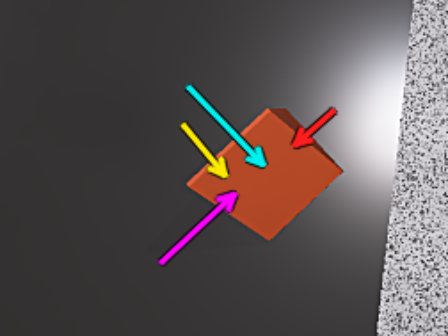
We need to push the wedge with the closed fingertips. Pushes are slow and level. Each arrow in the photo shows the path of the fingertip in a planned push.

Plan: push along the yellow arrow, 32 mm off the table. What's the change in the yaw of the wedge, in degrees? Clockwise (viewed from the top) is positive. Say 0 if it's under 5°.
-22
